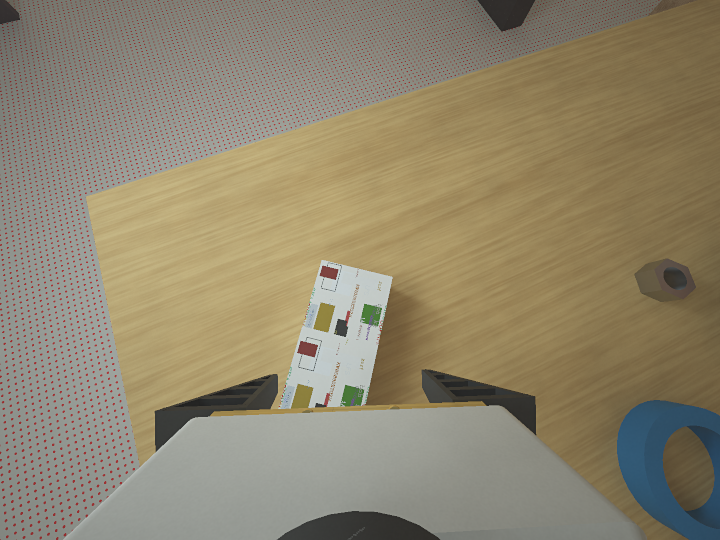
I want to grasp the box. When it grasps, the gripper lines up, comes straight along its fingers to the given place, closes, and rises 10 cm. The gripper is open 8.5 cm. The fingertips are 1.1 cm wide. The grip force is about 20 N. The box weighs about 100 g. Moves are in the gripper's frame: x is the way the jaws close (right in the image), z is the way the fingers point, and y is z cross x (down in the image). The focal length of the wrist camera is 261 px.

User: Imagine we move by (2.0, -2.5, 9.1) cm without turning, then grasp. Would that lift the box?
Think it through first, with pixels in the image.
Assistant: Open fingertips: (325, 314) and (415, 312)
Their height above the table: 2.7 cm
Way in: a finger hits the box at (320, 323).
Answer: No

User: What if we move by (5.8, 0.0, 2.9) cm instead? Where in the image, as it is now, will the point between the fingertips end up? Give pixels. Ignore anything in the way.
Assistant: (431, 361)

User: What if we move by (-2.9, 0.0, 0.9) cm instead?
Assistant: (304, 376)

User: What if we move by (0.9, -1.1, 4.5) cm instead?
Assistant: (362, 341)

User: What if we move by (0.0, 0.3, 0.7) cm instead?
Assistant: (350, 380)

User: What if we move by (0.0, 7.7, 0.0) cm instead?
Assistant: (352, 511)

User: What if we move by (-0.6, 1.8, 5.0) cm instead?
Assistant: (342, 376)

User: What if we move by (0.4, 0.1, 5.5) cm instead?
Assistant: (355, 353)
